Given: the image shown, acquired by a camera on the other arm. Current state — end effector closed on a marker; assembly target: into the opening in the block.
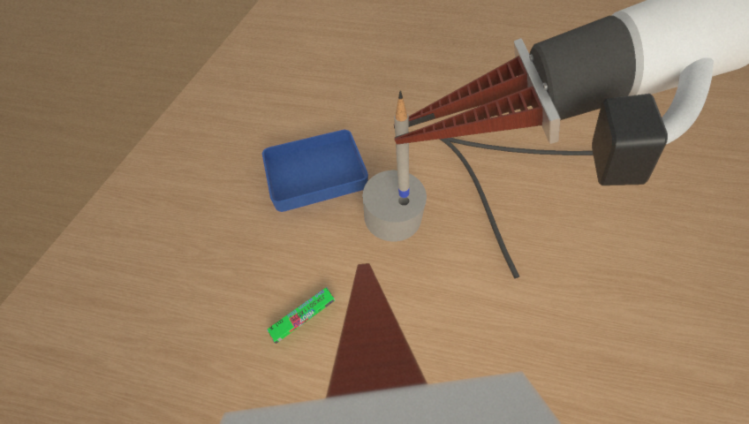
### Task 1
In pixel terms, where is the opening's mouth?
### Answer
x=403, y=200

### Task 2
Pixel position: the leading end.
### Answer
x=404, y=193

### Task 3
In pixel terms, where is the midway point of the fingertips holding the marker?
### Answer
x=395, y=134

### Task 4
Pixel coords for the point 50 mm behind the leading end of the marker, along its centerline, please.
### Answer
x=403, y=164

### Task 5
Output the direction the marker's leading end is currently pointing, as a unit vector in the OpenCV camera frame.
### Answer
[0.10, 0.53, 0.84]

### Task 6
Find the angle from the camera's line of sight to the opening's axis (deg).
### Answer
35°

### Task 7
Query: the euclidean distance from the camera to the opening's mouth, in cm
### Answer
35.0 cm

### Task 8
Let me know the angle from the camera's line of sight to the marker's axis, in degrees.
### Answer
35°

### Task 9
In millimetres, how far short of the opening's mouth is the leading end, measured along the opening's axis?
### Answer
7 mm

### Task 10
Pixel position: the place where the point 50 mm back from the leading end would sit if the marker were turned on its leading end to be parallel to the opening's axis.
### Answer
x=407, y=164

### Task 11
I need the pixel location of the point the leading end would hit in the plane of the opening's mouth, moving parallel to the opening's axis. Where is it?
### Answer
x=403, y=197

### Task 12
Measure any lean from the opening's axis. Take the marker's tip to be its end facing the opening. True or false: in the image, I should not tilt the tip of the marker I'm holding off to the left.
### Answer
False

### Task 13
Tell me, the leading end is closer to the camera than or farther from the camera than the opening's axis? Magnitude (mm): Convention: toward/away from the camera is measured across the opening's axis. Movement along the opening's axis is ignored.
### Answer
Farther, 5 mm

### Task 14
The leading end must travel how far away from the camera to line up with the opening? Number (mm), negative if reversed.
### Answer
-5
